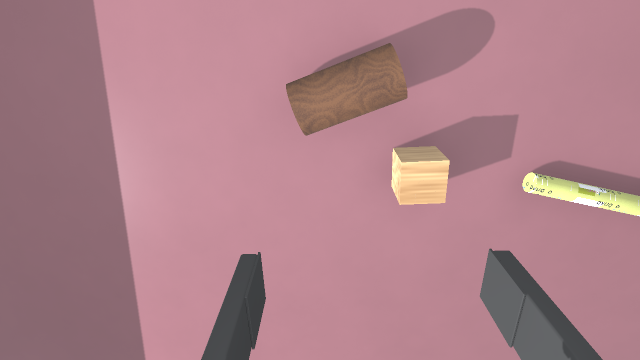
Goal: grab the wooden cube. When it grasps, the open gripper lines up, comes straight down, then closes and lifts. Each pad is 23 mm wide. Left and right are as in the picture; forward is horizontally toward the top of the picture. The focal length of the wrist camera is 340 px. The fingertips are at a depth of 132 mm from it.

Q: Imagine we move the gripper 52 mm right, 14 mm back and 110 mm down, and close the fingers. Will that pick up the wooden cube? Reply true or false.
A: false

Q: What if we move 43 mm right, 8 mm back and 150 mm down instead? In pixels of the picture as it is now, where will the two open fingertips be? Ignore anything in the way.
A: (348, 163) and (455, 160)

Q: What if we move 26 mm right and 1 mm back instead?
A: (330, 278) and (551, 275)
